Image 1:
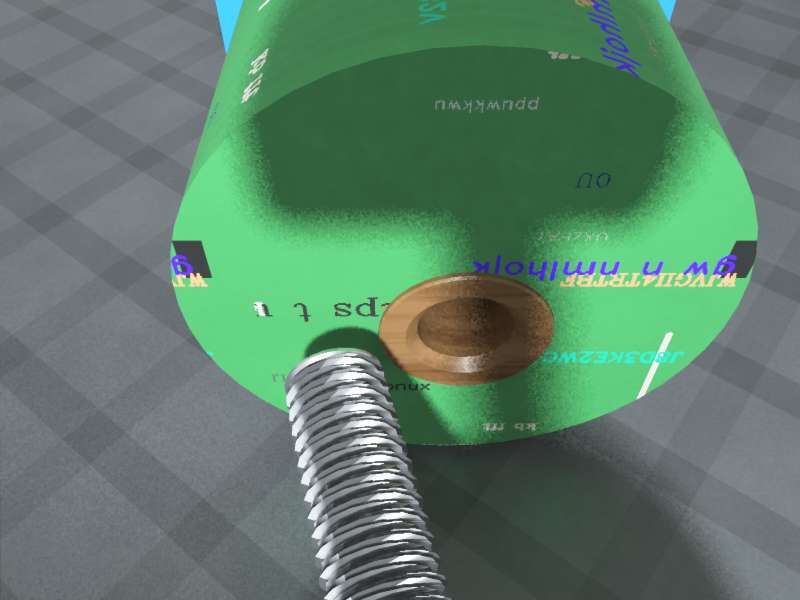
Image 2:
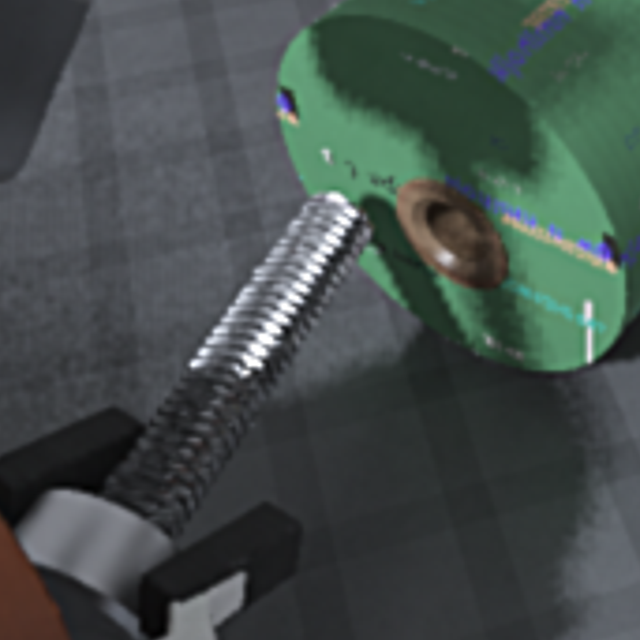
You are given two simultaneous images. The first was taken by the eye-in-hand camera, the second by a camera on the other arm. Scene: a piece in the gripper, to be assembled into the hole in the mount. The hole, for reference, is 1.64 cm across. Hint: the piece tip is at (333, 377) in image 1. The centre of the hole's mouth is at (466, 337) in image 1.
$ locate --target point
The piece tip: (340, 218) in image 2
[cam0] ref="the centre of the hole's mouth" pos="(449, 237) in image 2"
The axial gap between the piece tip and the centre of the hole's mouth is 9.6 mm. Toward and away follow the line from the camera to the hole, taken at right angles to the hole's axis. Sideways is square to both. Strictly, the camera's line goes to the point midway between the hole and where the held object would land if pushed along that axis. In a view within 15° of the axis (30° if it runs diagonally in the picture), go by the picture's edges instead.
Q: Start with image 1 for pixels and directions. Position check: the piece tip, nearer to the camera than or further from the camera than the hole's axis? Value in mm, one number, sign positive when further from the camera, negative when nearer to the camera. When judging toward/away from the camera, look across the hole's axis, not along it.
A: -2.3
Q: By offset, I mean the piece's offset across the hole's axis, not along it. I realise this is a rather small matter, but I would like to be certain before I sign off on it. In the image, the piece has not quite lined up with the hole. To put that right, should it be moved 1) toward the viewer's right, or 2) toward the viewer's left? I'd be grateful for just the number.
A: 1
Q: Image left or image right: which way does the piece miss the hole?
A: Image left
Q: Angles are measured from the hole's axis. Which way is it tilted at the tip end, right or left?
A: left
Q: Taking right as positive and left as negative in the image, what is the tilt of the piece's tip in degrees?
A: -15°
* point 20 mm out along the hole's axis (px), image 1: (474, 443)
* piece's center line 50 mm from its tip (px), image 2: (220, 394)
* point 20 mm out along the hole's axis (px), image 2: (389, 296)
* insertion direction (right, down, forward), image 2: [0.55, -0.62, 0.56]
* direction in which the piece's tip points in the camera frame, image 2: [0.32, -0.70, 0.64]
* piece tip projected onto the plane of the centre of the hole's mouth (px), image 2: (369, 192)
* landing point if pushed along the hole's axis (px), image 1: (336, 329)
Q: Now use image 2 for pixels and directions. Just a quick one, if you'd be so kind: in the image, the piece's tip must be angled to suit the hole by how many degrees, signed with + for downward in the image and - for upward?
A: +11°
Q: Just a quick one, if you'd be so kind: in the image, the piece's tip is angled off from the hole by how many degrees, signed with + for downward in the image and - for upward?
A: -11°
